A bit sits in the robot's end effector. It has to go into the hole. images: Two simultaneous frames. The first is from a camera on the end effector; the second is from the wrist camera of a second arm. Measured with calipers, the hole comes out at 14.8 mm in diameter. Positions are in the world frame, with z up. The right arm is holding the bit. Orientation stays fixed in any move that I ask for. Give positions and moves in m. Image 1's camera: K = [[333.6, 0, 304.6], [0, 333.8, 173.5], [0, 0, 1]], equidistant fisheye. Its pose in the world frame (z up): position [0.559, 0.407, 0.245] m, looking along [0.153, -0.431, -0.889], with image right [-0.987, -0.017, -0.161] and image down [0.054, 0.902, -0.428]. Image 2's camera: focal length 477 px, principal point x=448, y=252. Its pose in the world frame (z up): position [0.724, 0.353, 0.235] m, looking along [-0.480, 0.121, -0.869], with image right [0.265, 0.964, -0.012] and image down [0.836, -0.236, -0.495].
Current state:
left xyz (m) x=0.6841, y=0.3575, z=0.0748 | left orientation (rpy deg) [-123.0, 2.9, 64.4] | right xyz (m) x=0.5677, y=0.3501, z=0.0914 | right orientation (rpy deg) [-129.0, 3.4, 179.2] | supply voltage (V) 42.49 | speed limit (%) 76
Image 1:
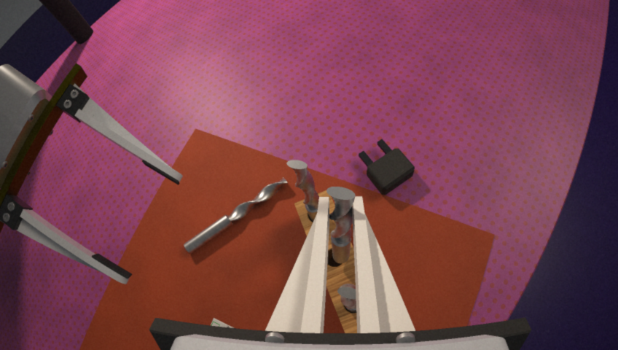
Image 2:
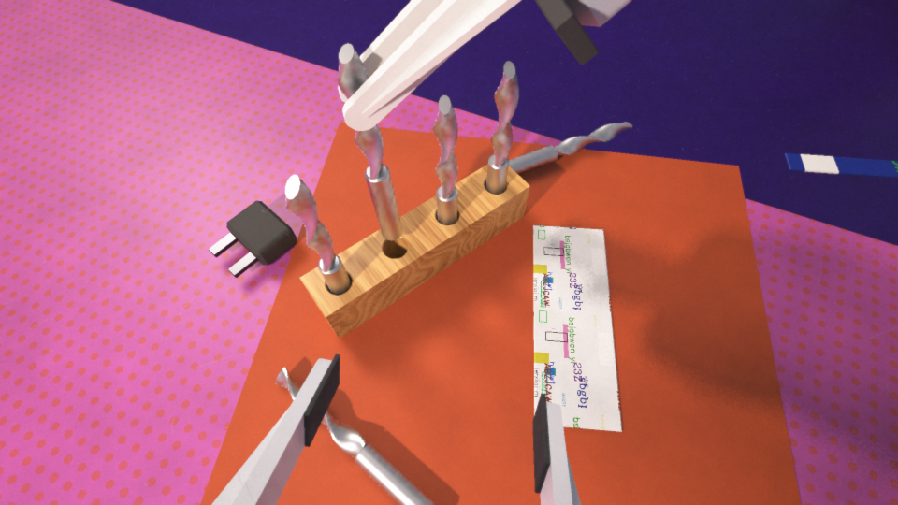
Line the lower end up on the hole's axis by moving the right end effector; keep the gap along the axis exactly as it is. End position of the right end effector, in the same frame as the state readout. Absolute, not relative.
x=0.5730, y=0.3497, z=0.0914
